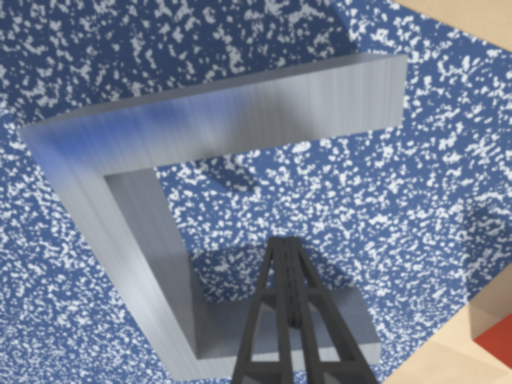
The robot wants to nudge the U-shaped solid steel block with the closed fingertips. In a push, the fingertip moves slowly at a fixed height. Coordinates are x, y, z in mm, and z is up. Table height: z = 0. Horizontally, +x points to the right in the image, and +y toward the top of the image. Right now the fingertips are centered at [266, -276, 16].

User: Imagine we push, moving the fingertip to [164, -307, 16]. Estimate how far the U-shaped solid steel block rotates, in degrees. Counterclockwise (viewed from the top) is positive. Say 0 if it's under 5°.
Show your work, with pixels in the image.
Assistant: The push goes from [282, 240] to [70, 289].
In the image, it goes mostly left.
The center of mass is at [217, 254].
The push's line passes through the center of mass.
Pushing left, through the center of mass, slides it with almost no turn.
Answer: 0

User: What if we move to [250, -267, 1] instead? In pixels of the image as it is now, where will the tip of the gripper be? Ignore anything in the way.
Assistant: [246, 205]

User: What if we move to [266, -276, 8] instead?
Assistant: [281, 230]

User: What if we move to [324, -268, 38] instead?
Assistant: [459, 266]
